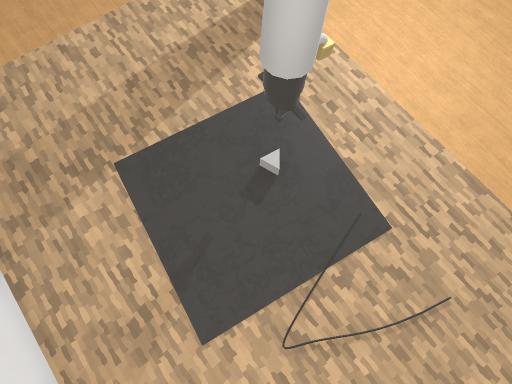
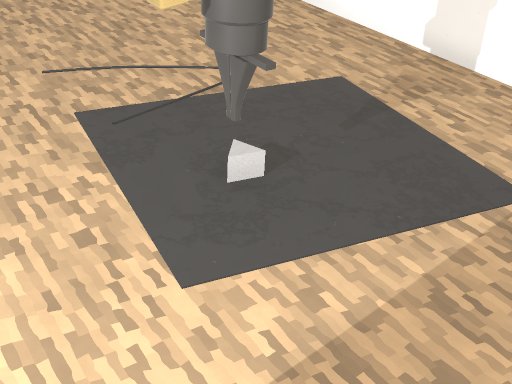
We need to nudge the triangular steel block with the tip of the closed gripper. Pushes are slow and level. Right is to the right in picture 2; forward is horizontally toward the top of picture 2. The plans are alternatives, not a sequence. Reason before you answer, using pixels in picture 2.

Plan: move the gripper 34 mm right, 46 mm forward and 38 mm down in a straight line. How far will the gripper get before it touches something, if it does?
Path of the gripper's tip: (233, 118) to (265, 134)
Height above the table: 88 mm to 50 mm
Nothing is in the way.
Answer: All the way

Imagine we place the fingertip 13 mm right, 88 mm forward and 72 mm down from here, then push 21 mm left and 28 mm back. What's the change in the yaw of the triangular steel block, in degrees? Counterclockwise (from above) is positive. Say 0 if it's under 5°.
Center of mass: (241, 161)
Path: (245, 145) to (225, 156)
Looking along the push, its line passes 21 mm right of the center of mass.
Pushing on the right turns it counterclockwise.
Answer: 44

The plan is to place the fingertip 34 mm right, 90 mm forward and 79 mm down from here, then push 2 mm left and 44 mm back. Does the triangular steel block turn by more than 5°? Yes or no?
Center of mass: (241, 161)
Path: (263, 151) to (262, 169)
Looking along the push, its line passes 22 mm left of the center of mass.
Pushing on the left turns it clockwise.
Answer: Yes

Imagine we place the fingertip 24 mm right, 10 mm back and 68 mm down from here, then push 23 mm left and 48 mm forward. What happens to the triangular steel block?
Center of mass: (241, 161)
Path: (254, 186) to (233, 162)
Looking along the push, its line passes 13 mm left of the center of mass.
Pushing on the left turns it clockwise.
Answer: It slides, and turns clockwise by about 30° (seen from above).

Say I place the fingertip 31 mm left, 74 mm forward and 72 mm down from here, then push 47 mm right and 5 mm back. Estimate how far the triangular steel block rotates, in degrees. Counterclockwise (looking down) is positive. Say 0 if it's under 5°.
Center of mass: (241, 161)
Path: (205, 149) to (247, 153)
Looking along the push, its line passes 20 mm left of the center of mass.
Pushing on the left turns it clockwise.
Answer: -48
